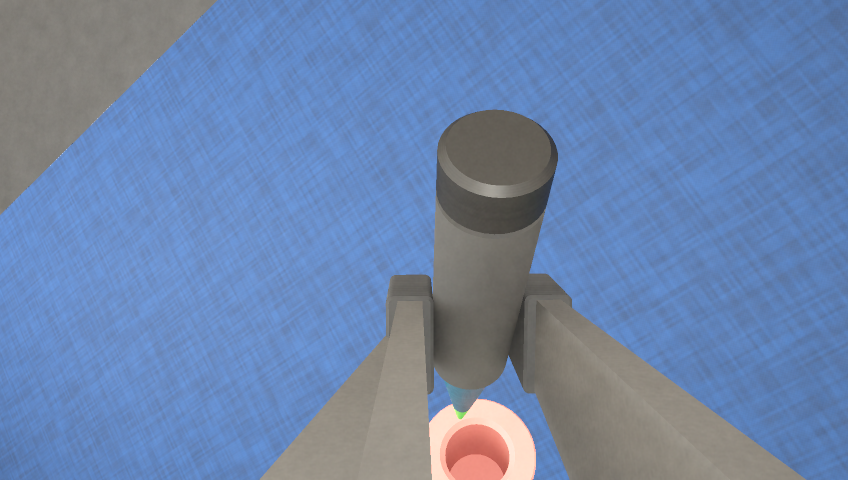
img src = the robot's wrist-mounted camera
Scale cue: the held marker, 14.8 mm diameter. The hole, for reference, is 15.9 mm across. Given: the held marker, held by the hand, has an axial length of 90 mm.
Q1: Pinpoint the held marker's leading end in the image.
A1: (460, 416)

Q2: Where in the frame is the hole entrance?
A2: (477, 453)

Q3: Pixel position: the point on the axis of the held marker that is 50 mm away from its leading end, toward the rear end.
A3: (474, 311)

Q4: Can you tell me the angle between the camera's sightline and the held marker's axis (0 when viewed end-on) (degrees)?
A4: 21°

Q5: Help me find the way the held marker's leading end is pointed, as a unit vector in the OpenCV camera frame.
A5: [0.00, 0.59, 0.81]

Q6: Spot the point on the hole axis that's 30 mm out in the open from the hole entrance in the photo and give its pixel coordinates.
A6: (478, 408)

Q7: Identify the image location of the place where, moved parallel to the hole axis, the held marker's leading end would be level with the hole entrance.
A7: (460, 432)

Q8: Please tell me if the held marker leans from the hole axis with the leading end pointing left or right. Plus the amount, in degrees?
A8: Left, 4°

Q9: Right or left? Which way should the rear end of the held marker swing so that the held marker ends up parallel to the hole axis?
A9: Left

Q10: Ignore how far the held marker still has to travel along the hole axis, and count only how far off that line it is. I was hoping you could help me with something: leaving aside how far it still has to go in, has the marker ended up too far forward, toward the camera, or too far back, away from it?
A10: back

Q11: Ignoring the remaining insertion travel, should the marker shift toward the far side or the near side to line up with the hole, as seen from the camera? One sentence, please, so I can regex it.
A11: It should shift toward the near side.
